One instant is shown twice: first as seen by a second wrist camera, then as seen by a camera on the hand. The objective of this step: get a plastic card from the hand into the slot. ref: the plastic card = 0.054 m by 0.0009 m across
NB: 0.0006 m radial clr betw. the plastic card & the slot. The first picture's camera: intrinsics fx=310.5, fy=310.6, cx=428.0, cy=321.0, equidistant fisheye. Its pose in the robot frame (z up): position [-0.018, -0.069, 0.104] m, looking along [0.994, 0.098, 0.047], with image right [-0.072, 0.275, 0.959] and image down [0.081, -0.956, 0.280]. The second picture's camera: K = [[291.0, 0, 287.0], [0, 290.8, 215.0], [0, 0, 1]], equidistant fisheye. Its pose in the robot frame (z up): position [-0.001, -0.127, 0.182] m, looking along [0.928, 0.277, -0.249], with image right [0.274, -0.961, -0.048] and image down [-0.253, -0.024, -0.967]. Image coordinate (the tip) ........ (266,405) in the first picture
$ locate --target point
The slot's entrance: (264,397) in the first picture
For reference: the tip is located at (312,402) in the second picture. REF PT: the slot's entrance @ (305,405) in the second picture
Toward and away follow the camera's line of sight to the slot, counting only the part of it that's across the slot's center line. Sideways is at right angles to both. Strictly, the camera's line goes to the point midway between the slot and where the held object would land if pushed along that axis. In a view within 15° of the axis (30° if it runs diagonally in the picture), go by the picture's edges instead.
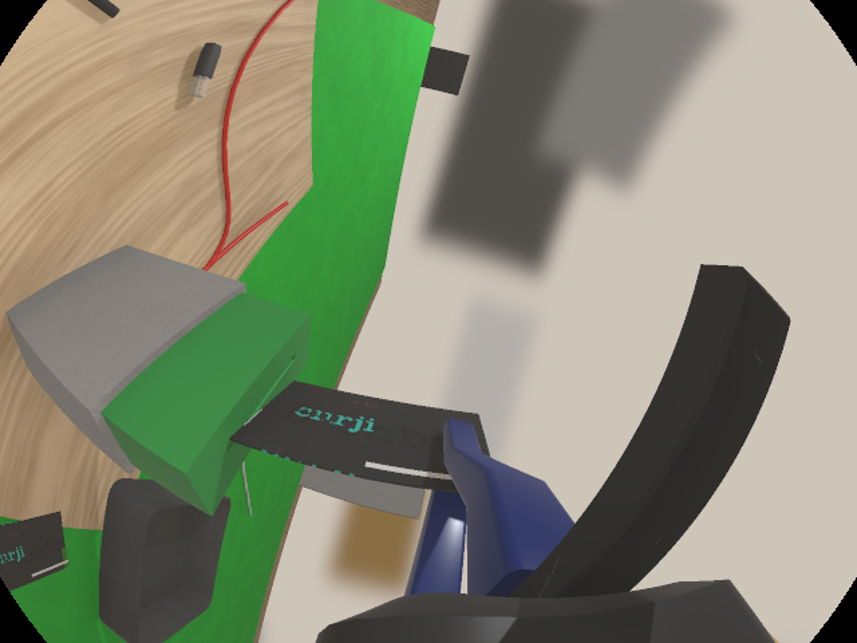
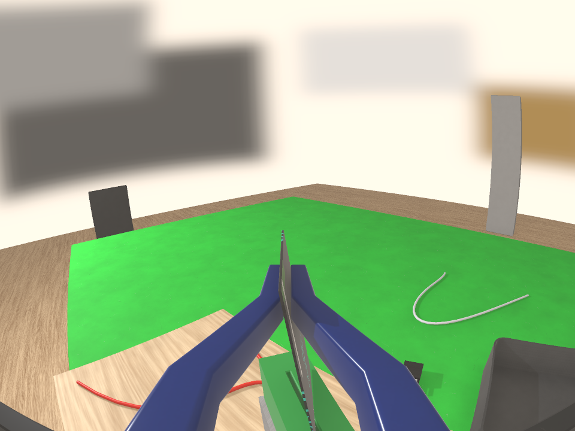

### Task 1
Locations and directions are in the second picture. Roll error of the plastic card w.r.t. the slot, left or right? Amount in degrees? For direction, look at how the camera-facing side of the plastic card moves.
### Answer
Left, 18°
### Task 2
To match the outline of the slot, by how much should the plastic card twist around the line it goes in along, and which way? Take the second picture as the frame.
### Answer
Anticlockwise, 18°.
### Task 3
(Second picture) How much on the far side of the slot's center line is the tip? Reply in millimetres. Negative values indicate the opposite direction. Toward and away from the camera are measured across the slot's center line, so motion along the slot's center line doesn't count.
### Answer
+1.0
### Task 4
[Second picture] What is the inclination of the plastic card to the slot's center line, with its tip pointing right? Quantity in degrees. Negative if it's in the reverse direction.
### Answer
+7
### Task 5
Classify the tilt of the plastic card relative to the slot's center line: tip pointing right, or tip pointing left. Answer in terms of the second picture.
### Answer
Right
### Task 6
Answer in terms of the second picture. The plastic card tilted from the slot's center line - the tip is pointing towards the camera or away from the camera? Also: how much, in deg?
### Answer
Away, 1°
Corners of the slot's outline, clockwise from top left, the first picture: (294,356), (294,359), (229,451), (228,447)
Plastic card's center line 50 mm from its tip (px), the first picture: (390,433)
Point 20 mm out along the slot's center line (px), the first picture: (311,414)
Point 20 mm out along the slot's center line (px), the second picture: (304,379)
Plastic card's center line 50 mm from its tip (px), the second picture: (297,331)
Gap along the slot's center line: 0.6 mm
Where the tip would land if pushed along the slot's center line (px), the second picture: (312,403)
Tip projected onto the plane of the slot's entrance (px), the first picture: (265,404)
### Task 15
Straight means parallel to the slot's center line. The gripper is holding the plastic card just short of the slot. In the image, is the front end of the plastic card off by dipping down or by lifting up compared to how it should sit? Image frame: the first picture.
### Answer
down
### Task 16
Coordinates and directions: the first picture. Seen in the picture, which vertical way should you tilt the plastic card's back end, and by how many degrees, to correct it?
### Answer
Down, 5°
